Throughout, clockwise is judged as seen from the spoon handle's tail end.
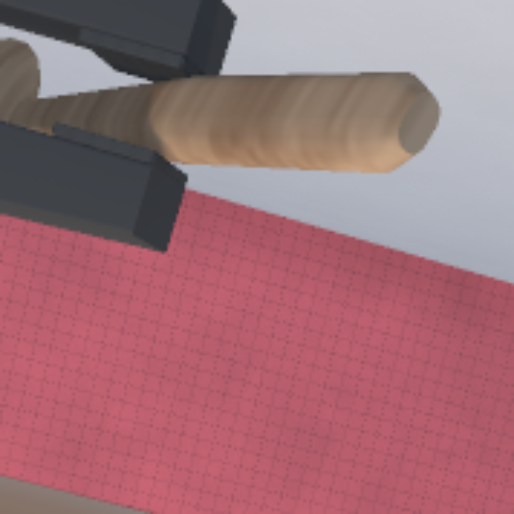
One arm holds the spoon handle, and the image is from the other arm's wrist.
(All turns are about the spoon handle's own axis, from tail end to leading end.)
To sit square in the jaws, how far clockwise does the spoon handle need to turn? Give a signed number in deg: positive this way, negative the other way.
18
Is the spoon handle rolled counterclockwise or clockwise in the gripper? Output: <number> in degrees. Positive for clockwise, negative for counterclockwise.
-18
